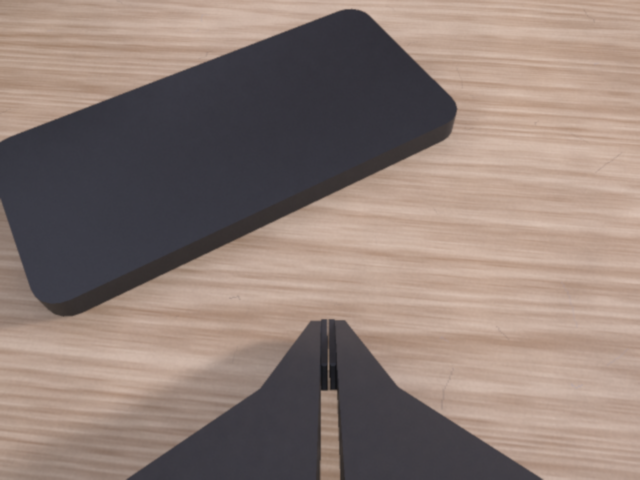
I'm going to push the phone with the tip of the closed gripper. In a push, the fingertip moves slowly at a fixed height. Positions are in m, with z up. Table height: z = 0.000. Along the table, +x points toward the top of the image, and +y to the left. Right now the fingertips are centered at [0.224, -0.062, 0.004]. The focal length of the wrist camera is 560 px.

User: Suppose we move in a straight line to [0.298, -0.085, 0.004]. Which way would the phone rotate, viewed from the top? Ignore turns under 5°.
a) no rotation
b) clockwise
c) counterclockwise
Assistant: c
